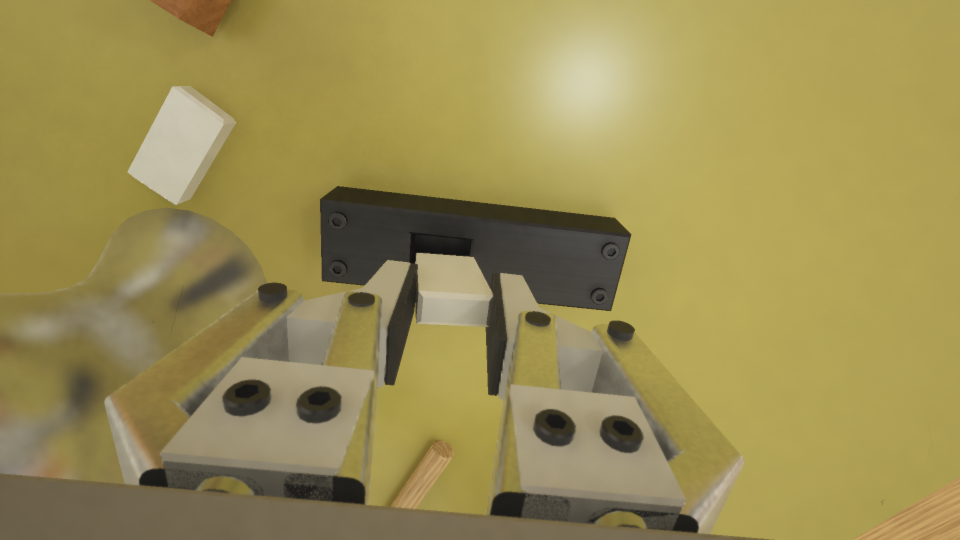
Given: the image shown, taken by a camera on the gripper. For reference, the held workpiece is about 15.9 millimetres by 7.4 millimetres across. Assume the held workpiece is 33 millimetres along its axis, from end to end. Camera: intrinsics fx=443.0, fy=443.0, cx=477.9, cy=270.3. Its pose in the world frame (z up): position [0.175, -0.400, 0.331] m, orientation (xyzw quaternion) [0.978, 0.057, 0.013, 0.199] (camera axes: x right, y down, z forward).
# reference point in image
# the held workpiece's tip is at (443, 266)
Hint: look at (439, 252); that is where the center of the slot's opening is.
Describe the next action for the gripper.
Swing the held workpiece's tail end 7 degrees to the left and 8 degrees further from the camera, pivoting on its tip. Move the held workpiece 1.9 mm to the left. Then push it straight in.
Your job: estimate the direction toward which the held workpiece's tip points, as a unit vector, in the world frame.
[-0.13, -0.12, -0.98]
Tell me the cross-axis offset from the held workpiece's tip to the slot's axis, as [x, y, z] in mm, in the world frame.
[-1.9, 0.2, 0.0]
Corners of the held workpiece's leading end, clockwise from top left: (419, 255), (469, 259), (467, 277), (418, 274)
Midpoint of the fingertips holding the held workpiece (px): (452, 292)
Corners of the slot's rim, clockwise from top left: (410, 234), (471, 241), (468, 270), (408, 264)
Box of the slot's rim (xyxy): [408, 234, 471, 270]
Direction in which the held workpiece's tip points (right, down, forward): [-0.15, -0.29, 0.95]
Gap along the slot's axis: 9.8 mm
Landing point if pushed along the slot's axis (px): (446, 254)
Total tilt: 10 degrees
